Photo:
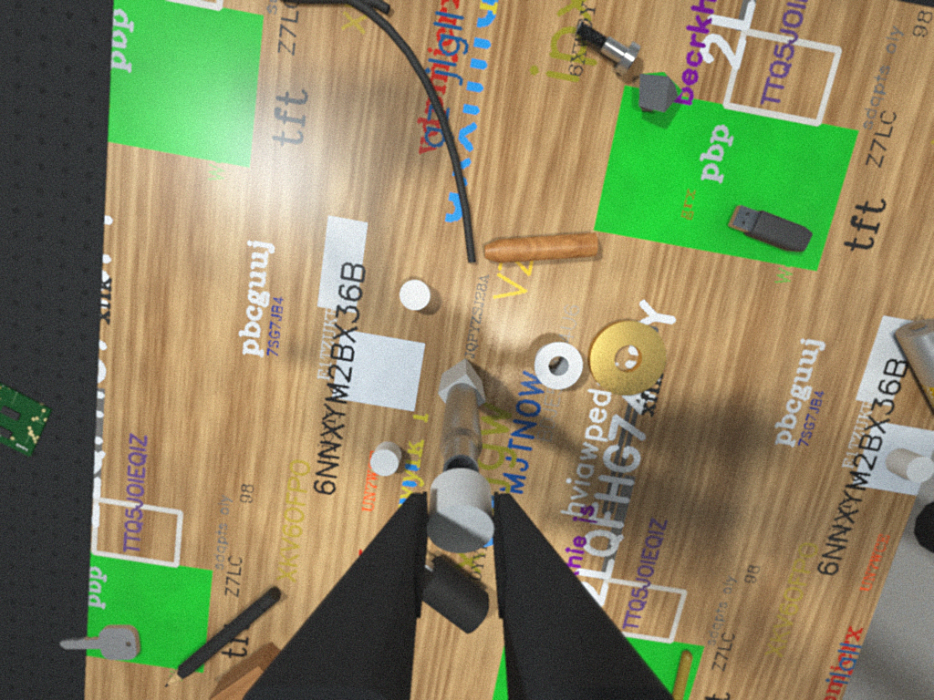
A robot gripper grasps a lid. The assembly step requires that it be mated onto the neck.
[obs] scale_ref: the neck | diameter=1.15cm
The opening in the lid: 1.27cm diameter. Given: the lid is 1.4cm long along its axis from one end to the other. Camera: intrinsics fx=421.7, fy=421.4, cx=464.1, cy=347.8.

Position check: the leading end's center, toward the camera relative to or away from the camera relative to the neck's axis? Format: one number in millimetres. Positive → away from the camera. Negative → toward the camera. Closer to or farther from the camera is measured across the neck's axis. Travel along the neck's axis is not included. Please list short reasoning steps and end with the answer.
Leading end at (460, 491), neck at (460, 471)
Gap along the axis ≈ 13.2 mm
Pushed straight on, it lands at (460, 470)
Its miss has a component of 0.8 px toward the camera
Scale that way ≈ 2.97 px/mm
Offset = 0.8 / 2.97 = 0.3 mm
Answer: -0.3

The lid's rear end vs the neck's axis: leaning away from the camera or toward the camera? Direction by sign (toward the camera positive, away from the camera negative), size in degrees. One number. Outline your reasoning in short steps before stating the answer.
Leading end at (460, 491)
10 mm back along its center line: (460, 518)
If it were straight, that would be at (460, 509)
The difference has a component of 9.7 px away from the camera
At about 3.51 px/mm, that's 9.7 / 3.51 = 2.8 mm
Its rear end leans asin(2.8 / 10) = 16° that way, so its leading end points toward the camera
Answer: -16

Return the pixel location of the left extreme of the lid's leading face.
(430, 491)

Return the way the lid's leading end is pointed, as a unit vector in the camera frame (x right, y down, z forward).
[0.00, -0.42, 0.91]

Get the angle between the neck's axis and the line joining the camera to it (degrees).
25 deg

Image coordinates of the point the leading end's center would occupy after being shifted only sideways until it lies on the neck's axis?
(460, 492)

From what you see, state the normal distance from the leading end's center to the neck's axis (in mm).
0.3 mm
